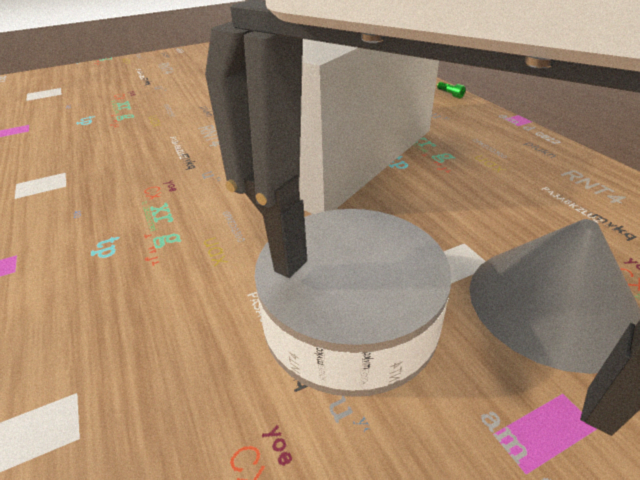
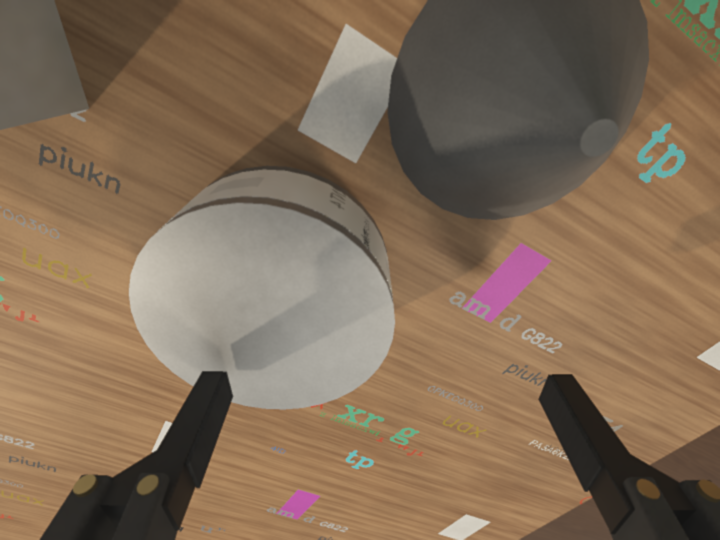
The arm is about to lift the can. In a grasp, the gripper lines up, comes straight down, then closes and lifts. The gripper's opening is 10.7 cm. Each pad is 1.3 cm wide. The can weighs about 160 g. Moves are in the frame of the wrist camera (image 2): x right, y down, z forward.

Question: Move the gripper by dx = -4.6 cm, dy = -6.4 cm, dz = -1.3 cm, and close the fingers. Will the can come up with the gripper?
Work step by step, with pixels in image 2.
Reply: Open fingertips: [66, 187] and [415, 191]
Their height above the table: 1.9 cm
Way in: clear.
The fingers overlap it by 1.6 cm from their tips.
They meet a corner or a slope.
That's too steep for friction to hold.
Answer: No.

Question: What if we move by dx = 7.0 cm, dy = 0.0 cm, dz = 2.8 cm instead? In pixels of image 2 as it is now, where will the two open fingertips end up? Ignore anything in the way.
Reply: [421, 363] and [676, 365]

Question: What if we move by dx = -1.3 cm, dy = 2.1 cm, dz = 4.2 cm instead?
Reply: [234, 400] and [467, 403]

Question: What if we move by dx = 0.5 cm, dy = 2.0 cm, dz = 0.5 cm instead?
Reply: [249, 435] and [549, 438]

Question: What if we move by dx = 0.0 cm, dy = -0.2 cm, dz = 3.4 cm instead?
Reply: [258, 355] and [503, 357]

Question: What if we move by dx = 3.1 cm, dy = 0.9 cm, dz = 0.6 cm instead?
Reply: [324, 402] and [621, 405]

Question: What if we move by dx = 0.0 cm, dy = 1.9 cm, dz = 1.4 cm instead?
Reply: [243, 422] and [524, 425]
